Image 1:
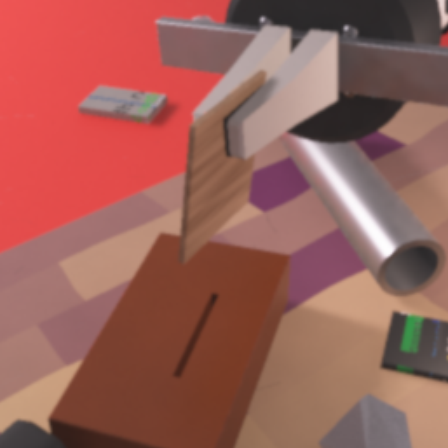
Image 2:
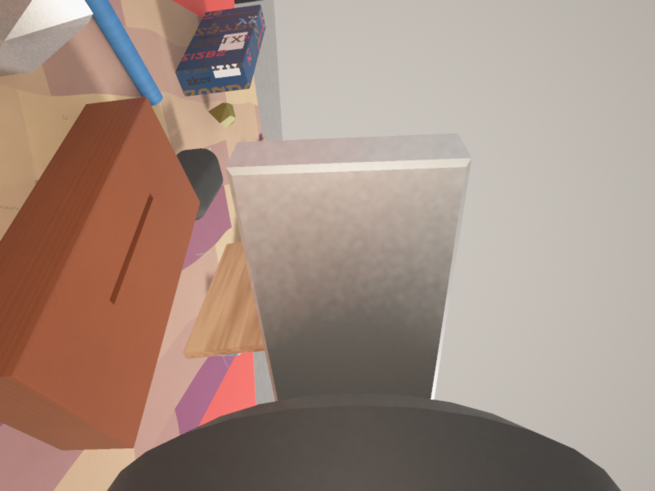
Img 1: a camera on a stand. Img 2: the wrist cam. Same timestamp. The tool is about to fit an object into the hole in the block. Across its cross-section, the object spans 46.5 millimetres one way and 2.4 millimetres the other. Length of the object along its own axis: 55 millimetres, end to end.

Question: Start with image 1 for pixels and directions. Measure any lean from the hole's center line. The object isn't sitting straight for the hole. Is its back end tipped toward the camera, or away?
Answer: Toward
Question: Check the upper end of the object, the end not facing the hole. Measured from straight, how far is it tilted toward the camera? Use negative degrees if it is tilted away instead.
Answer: 2°
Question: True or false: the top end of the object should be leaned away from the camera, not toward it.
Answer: True
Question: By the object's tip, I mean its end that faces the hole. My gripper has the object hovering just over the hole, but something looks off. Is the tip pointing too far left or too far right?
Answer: Too far left.
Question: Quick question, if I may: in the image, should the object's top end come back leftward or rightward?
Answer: It should come back 6° leftward.
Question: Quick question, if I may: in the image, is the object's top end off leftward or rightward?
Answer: It is off 6° rightward.
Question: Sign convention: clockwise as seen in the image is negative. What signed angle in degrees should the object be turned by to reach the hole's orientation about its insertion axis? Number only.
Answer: 14
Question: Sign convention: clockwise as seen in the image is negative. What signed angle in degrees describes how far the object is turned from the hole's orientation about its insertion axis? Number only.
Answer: -14
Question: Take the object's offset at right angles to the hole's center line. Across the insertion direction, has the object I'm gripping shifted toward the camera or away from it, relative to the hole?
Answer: It has shifted away from the camera.
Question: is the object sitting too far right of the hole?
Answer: yes
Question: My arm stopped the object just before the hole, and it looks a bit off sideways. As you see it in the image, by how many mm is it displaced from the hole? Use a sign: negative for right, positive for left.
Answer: -7.2 mm
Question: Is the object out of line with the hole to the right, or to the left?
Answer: right
